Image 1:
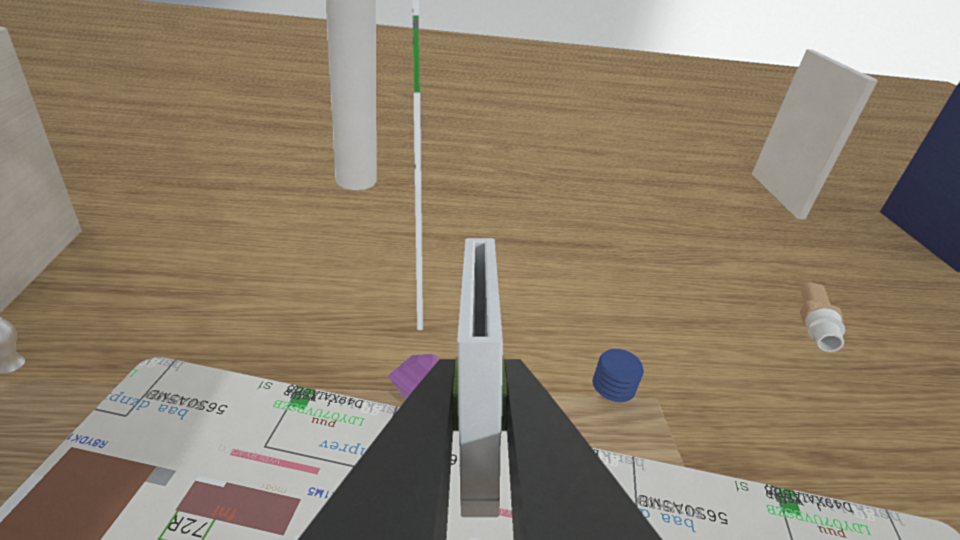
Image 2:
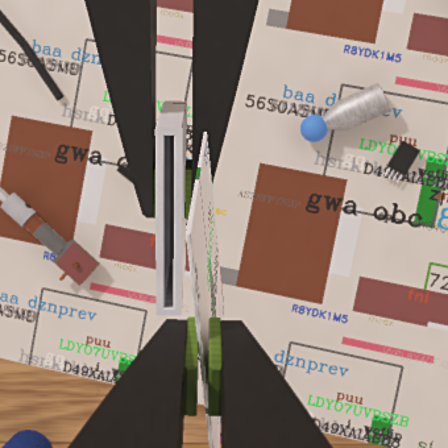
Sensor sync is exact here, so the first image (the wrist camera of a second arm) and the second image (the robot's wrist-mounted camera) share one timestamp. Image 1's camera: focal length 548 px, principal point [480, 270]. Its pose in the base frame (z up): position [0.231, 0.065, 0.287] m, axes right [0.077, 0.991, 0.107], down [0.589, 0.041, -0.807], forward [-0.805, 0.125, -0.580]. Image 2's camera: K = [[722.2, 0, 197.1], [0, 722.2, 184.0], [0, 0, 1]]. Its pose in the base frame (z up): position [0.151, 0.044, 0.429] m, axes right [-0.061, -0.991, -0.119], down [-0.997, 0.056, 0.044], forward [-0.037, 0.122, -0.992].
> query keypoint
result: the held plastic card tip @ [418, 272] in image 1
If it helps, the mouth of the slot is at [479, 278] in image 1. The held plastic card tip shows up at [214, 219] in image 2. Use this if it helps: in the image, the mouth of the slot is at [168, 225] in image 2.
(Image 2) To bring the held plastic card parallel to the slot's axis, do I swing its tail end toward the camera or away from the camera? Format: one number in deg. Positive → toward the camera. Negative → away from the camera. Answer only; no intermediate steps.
-1
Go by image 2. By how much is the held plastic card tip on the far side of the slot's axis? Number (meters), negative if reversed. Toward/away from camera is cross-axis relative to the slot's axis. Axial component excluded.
-0.0038
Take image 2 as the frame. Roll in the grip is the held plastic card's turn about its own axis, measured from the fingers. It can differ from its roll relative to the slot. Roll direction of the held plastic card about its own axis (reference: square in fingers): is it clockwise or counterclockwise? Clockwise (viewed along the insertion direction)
counterclockwise
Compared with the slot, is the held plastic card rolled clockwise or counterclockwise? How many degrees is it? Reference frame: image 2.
counterclockwise, 6°
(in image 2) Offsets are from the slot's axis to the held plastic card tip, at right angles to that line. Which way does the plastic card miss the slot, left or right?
right
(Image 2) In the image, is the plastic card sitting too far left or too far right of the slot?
Right
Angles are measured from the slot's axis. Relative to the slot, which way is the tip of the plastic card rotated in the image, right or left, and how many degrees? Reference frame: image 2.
Right, 2 degrees
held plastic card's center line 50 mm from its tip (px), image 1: [415, 28]
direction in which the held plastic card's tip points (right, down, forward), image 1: [-0.03, 0.93, 0.38]
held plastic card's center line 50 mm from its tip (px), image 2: [209, 289]
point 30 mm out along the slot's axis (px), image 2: [162, 265]
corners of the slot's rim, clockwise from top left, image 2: [163, 135], [173, 135], [173, 308], [164, 308]
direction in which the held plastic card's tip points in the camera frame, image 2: [0.05, -0.28, 0.96]
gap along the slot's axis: 0.0028 m
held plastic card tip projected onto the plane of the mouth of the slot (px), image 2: [214, 216]
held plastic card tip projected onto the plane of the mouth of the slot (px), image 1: [419, 283]
